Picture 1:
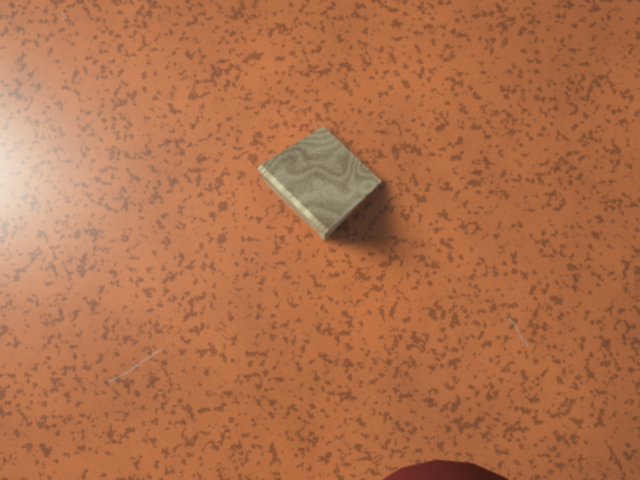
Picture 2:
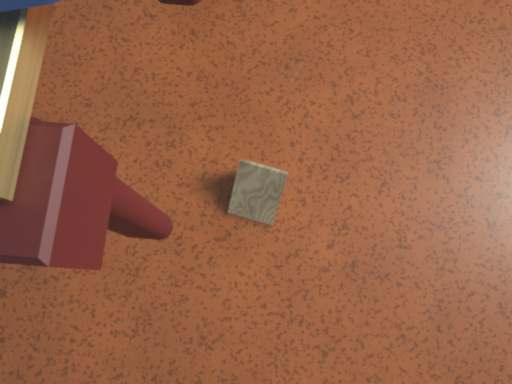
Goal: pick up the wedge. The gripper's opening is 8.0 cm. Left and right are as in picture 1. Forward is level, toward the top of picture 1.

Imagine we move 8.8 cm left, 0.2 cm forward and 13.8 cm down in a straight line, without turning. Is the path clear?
Yes.
